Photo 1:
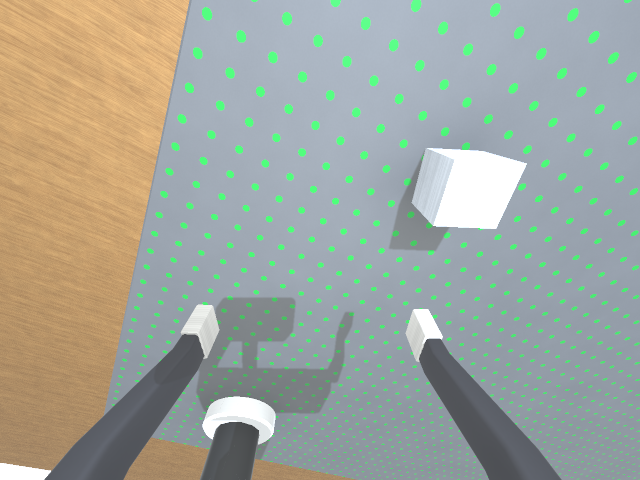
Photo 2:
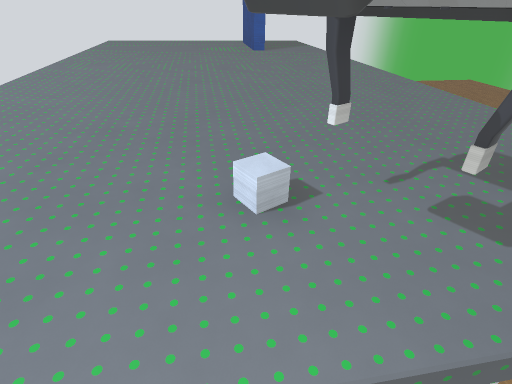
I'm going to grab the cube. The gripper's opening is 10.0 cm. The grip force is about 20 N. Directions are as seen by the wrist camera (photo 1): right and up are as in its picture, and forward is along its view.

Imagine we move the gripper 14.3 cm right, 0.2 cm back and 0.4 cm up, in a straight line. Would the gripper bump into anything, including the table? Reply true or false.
false

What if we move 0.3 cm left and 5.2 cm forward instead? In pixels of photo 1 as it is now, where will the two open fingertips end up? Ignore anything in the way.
[243, 294] and [378, 297]

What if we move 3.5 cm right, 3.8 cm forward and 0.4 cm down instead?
[292, 305] and [438, 308]

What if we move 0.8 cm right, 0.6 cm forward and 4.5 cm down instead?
[236, 396] and [419, 399]

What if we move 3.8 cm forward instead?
[241, 299] and [388, 302]

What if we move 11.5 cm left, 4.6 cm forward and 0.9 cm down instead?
[83, 309] and [224, 311]

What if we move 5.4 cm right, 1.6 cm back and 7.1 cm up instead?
[320, 171] and [539, 178]

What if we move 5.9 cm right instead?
[329, 317] and [520, 321]
